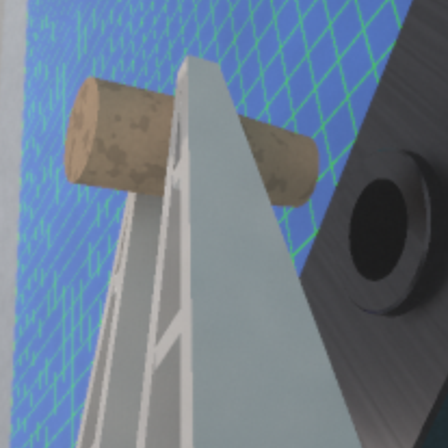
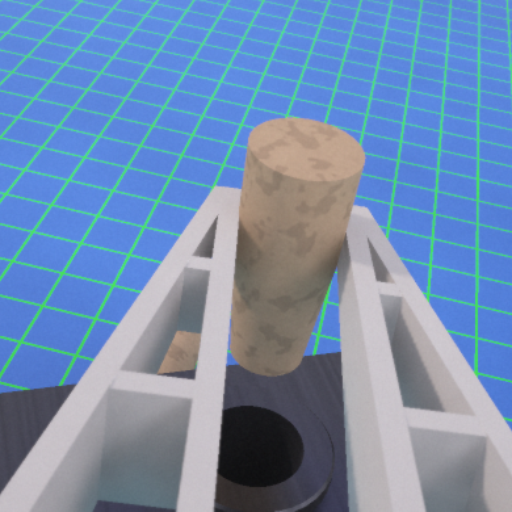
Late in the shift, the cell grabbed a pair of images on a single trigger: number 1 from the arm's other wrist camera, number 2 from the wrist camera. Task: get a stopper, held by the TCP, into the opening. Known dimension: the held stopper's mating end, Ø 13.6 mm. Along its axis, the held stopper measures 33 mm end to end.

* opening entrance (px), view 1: (376, 229)
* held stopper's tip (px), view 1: (301, 171)
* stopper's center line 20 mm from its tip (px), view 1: (171, 146)
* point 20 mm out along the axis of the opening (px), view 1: (246, 205)
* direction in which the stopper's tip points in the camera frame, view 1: [0.94, 0.20, 0.27]
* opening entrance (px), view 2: (252, 444)
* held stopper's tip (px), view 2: (266, 349)
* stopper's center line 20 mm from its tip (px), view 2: (289, 233)
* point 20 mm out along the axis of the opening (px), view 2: (275, 335)
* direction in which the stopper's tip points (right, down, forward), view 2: [-0.16, 0.84, 0.52]
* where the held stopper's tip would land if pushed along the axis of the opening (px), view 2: (256, 399)
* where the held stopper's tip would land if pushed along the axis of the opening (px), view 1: (360, 183)
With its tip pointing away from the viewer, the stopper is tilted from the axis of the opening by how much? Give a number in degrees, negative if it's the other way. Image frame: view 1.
0.0
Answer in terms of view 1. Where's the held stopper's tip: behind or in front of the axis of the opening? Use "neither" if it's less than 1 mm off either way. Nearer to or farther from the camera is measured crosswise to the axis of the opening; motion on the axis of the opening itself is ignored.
behind
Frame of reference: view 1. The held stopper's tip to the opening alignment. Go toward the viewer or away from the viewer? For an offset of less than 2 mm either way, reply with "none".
toward
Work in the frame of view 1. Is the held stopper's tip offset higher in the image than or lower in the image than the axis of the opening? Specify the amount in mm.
6 mm higher
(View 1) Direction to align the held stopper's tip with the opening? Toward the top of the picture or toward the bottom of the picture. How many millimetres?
6 mm down
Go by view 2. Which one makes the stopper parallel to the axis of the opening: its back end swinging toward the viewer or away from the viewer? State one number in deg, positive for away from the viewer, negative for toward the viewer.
0.0
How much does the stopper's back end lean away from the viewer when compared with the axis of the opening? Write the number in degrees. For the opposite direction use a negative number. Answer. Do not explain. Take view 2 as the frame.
0.0
